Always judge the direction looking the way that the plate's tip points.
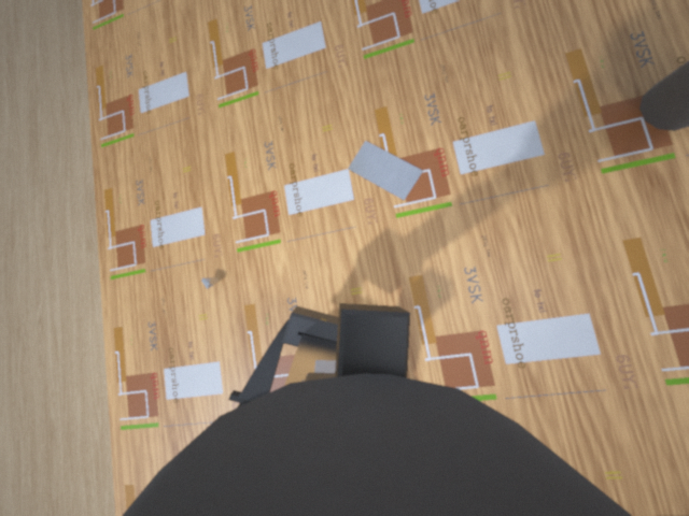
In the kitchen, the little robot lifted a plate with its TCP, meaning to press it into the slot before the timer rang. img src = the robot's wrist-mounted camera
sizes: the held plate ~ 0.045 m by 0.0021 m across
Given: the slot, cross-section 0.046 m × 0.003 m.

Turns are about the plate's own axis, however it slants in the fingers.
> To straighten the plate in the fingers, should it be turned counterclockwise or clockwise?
Counterclockwise

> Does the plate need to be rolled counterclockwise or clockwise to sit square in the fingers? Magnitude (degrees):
Counterclockwise, 11 degrees
